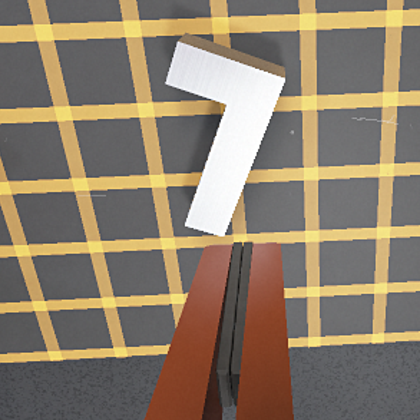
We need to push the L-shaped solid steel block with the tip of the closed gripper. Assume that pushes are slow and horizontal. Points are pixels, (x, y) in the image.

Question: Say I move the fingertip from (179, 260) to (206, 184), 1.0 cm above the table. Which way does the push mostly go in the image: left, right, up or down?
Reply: up

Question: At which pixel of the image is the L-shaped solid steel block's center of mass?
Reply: (227, 130)

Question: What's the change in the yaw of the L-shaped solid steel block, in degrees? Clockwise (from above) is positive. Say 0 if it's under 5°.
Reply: 0
